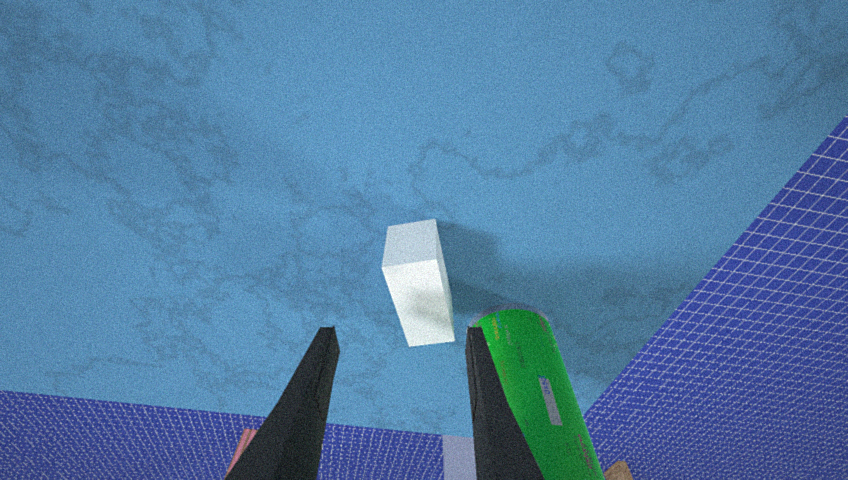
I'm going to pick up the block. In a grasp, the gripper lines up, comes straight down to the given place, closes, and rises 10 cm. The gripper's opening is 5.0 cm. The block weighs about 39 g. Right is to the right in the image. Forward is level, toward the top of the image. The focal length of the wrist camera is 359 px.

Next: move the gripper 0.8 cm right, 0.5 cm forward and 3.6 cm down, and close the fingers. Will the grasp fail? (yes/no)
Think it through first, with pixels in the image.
Open fingertips: (369, 268) and (477, 269)
Their height above the table: 2.6 cm
Way in: clear.
The fingers overlap it by 0.6 cm from their tips.
Width at the pads: 2.5 cm
Once gripped, the pads press on it head-on.
Weight: about 39 g
Center of mass: (421, 284), 2.0 cm horizontally from the middle of where it's gripped
The pads can hold that.
Answer: no

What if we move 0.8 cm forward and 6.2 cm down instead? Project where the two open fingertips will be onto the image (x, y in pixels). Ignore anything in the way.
(359, 231) and (456, 231)

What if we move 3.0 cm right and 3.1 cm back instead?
(416, 384) and (530, 384)

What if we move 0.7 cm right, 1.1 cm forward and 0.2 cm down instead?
(353, 316) and (487, 316)

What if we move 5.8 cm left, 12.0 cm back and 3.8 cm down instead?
(288, 407) and (362, 407)
